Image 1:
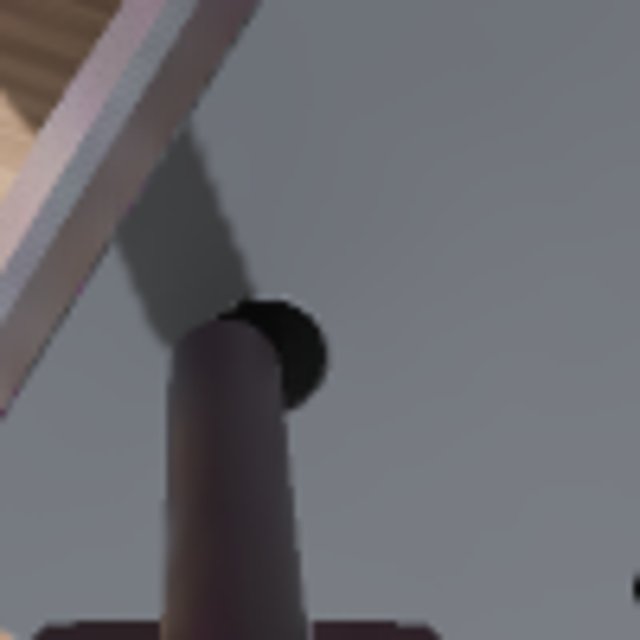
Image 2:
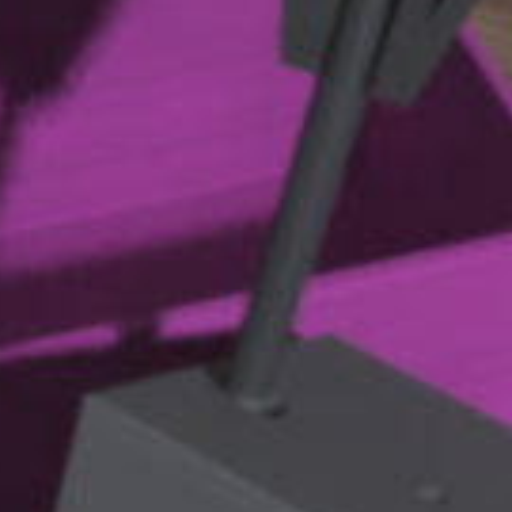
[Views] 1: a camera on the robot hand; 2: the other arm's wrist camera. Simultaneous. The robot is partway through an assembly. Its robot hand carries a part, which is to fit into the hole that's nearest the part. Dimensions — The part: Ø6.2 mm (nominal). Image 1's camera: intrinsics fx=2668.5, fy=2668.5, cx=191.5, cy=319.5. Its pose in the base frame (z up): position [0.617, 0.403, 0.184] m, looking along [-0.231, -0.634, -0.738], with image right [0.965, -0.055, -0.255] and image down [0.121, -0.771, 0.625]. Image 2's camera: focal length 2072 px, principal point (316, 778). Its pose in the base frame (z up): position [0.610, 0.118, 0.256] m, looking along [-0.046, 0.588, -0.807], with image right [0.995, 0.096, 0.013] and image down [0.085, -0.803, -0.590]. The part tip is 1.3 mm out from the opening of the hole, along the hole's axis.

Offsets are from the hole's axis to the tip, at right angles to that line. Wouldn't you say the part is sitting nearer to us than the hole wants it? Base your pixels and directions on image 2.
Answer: Yes
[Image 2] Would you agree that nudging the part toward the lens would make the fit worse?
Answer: Yes
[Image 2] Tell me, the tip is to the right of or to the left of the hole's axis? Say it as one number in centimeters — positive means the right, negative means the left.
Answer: -0.2
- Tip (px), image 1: (224, 373)
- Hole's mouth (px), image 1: (267, 355)
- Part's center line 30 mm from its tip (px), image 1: (232, 585)
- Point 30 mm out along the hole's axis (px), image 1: (271, 554)
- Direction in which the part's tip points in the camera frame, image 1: [0.00, -0.29, 0.96]
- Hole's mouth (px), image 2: (261, 402)
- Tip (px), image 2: (246, 389)
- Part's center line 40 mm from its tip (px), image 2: (346, 71)
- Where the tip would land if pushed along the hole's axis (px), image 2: (243, 399)
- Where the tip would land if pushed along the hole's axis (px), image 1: (224, 365)
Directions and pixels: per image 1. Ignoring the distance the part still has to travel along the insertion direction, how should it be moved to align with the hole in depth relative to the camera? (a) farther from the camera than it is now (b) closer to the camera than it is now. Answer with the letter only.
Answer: b
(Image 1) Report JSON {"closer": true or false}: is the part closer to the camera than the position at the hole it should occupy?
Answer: {"closer": false}
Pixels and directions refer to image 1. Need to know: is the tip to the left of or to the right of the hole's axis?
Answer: Left
